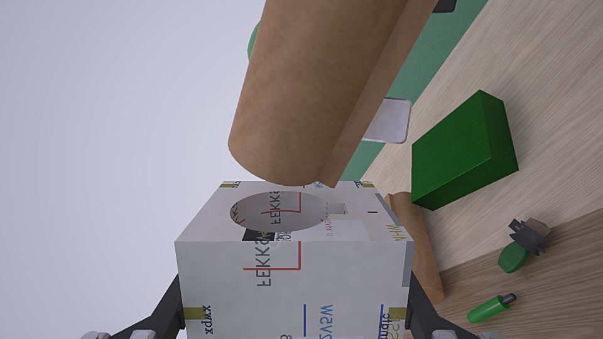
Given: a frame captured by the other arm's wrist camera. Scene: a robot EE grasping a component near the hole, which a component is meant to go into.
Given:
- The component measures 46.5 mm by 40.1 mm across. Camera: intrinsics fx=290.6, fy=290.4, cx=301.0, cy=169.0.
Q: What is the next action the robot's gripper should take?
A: Tilt the component's rear end 19° left and 19° to the far side, pivoting on its tip. Turn it 12° counterclockwise, as seen from its rear end. Move the component 1.3 mm right and 5.9 mm to the near side. Then guide it straight in.
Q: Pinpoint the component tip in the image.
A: [276, 155]
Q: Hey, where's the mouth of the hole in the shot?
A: [280, 208]
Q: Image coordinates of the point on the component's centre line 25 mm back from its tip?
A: [297, 100]
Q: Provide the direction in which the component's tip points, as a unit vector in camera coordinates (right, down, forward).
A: [-0.36, 0.78, 0.51]
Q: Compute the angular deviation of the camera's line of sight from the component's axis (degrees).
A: 60
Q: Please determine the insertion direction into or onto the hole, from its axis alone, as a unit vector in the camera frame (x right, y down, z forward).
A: [0.00, 0.96, 0.28]
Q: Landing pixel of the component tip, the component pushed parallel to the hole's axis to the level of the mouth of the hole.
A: [277, 202]
